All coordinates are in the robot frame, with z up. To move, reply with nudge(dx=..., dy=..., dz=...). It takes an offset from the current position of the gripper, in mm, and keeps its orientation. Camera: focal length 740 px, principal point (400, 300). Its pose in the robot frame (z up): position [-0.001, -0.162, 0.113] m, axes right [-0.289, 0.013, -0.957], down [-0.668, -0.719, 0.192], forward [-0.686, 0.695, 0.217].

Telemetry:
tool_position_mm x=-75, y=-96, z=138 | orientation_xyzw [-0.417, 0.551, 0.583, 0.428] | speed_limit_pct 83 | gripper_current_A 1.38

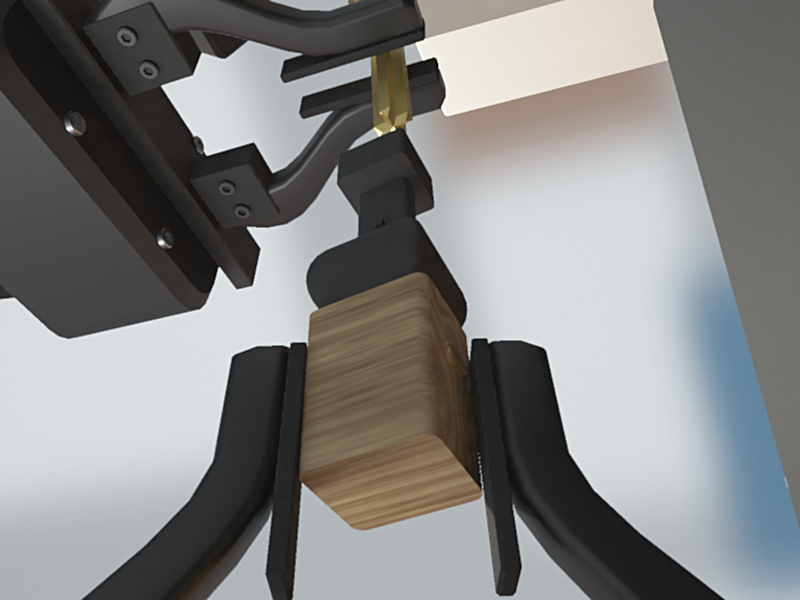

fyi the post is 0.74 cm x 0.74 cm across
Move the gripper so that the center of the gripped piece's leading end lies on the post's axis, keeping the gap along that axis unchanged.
nudge(dx=0, dy=0, dz=-2)
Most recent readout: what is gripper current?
1.38 A
